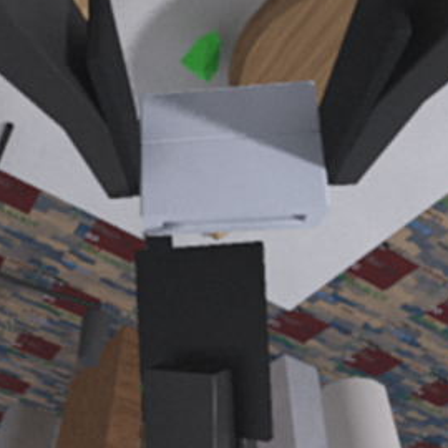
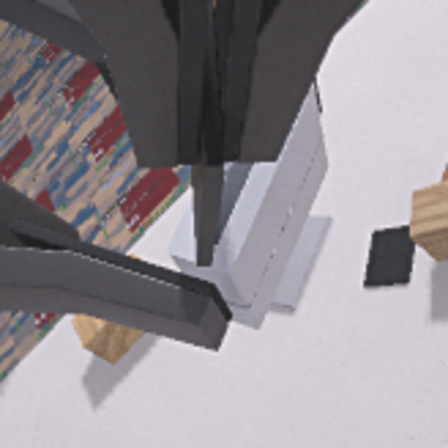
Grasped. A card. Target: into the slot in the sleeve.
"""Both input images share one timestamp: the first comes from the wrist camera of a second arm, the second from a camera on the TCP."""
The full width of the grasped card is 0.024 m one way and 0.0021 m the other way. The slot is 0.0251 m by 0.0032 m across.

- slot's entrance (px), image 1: (231, 222)
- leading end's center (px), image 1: (194, 245)
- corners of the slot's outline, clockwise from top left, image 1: (161, 222), (305, 215), (301, 221), (162, 228)
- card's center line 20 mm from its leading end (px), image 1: (200, 360)
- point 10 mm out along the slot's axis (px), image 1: (234, 276)
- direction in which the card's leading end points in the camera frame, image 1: [-0.05, -1.00, 0.01]
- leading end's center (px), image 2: (199, 184)
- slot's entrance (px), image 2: (241, 165)
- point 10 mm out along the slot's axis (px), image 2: (227, 128)
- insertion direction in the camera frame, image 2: [0.36, 0.39, 0.85]
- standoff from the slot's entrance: 5.0 mm
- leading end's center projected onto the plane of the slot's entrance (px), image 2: (207, 201)
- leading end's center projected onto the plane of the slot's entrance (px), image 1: (193, 219)
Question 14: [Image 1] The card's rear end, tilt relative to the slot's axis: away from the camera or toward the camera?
away
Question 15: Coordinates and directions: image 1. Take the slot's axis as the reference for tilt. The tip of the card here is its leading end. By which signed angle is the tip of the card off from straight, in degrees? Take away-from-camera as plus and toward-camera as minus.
-16°
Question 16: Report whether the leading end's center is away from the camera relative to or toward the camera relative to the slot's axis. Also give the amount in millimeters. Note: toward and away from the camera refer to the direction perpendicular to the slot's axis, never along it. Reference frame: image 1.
toward, 2.7 mm
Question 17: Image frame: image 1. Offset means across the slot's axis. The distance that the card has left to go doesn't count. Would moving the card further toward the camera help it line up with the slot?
No
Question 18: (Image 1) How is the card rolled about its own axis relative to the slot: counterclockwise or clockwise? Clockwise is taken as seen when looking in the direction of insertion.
counterclockwise
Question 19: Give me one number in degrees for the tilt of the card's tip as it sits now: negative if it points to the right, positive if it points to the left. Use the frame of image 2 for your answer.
+12°
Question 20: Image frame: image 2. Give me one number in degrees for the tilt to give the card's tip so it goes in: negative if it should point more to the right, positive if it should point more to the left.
-12°
